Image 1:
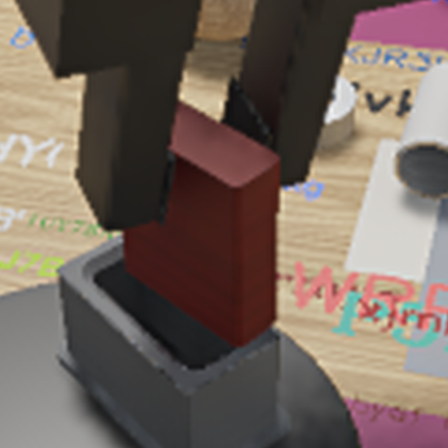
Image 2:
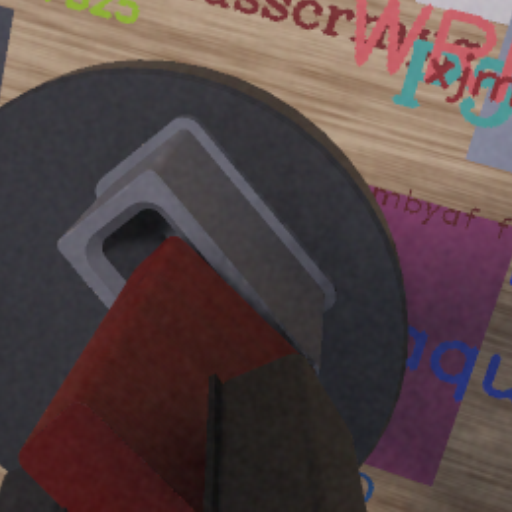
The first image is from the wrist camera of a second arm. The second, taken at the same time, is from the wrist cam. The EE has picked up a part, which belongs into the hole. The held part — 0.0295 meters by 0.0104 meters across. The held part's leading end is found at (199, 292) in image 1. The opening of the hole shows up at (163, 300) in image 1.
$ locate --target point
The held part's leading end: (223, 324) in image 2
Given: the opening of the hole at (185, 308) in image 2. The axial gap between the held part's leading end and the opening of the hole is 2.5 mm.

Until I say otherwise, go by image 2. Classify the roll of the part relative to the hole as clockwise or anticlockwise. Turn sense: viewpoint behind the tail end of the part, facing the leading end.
anticlockwise
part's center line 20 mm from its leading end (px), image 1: (195, 205)
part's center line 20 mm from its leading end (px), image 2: (191, 422)
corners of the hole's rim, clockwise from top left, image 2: (91, 251), (147, 207), (281, 366), (221, 406)

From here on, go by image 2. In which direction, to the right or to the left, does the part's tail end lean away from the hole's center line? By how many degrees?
0°

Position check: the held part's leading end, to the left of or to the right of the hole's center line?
right

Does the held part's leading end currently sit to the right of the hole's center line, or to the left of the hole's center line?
right
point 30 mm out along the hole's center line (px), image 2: (118, 462)
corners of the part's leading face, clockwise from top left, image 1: (121, 267), (162, 239), (281, 319), (239, 350)
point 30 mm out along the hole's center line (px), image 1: (155, 169)
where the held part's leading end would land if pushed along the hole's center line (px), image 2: (226, 314)

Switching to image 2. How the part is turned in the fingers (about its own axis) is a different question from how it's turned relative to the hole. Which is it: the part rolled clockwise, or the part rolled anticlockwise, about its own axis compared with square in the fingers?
anticlockwise
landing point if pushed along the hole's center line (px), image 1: (199, 302)
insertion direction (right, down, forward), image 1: [0.08, 0.75, 0.65]

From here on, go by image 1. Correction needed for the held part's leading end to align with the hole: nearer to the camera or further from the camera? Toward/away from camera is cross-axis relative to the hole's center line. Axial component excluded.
further

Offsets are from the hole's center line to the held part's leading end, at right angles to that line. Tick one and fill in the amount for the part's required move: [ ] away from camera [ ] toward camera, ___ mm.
Away from camera, 1 mm
